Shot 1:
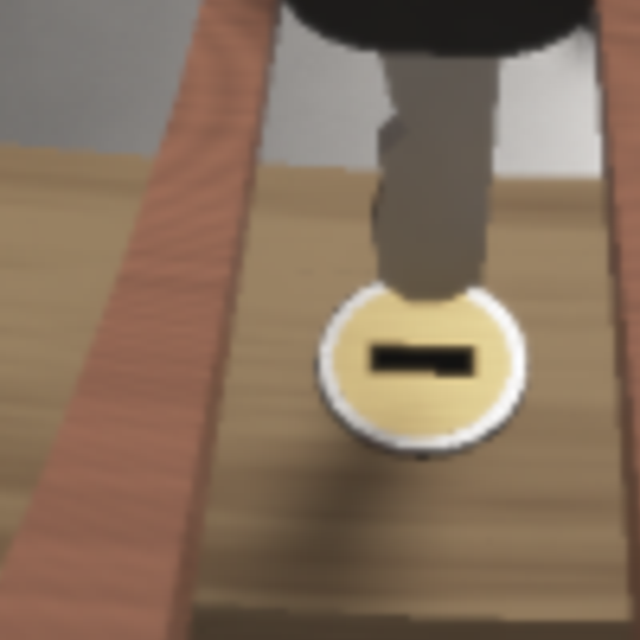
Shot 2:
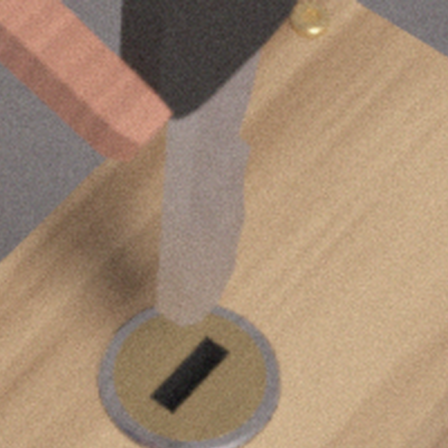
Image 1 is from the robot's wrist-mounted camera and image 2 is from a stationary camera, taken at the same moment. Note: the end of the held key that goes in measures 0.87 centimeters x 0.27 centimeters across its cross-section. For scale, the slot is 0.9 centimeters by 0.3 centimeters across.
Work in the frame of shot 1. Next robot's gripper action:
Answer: It's lined up and straight, so slide it straight in.
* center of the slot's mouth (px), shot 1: (422, 360)
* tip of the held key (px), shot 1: (425, 288)
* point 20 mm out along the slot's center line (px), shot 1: (427, 236)
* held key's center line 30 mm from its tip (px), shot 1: (435, 68)
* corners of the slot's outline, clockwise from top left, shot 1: (368, 342), (477, 347), (476, 377), (366, 373)
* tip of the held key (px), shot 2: (196, 305)
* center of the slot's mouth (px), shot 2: (189, 374)
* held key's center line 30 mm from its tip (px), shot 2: (216, 92)
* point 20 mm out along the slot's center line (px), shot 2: (201, 254)
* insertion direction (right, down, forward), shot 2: [0.02, 0.44, 0.90]
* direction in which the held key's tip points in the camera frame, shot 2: [0.02, 0.44, 0.90]
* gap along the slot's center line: 12 mm
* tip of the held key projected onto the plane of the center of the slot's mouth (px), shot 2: (189, 374)
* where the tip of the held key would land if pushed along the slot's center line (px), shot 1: (422, 360)
